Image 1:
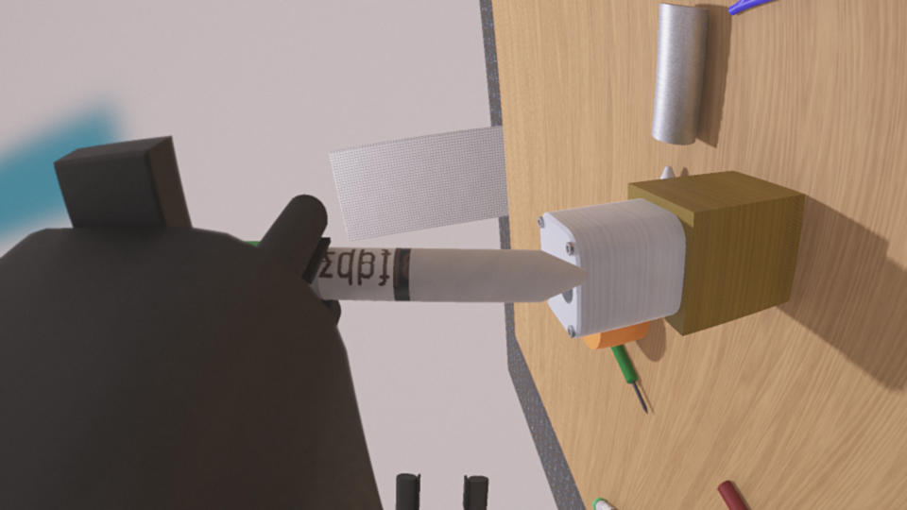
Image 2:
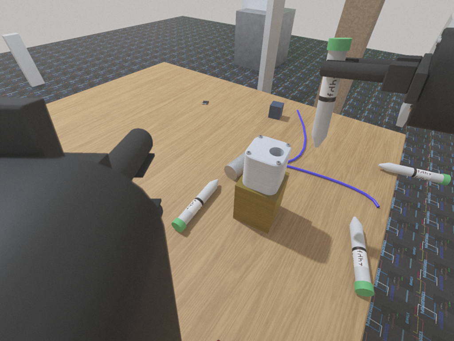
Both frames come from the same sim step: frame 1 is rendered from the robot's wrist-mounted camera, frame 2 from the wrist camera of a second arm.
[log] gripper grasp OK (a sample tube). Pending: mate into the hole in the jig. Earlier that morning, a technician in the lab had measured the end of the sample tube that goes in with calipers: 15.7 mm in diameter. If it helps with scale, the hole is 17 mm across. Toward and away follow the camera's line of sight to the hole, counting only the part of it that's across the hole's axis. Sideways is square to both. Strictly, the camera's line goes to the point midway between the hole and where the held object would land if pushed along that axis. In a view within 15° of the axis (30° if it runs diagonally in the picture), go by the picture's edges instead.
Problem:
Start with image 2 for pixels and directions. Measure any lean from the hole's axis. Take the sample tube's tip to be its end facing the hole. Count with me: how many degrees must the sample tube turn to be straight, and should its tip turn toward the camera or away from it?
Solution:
9 degrees, away from the camera.
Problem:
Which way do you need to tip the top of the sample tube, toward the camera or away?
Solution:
toward
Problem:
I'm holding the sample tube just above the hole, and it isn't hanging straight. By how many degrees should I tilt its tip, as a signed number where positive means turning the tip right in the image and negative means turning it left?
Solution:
-6°
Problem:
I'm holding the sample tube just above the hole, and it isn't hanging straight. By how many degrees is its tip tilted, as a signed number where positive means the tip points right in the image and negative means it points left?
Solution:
6°
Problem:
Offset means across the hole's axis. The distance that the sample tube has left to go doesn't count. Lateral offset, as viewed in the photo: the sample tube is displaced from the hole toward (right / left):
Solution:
Right
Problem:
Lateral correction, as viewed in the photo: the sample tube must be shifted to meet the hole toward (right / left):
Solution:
Left
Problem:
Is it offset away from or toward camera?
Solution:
Away
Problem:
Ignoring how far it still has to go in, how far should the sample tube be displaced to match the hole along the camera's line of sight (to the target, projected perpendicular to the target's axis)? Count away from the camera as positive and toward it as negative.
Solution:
-17 mm
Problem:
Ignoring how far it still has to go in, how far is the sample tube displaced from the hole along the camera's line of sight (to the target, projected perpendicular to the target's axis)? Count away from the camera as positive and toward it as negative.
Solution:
+17 mm
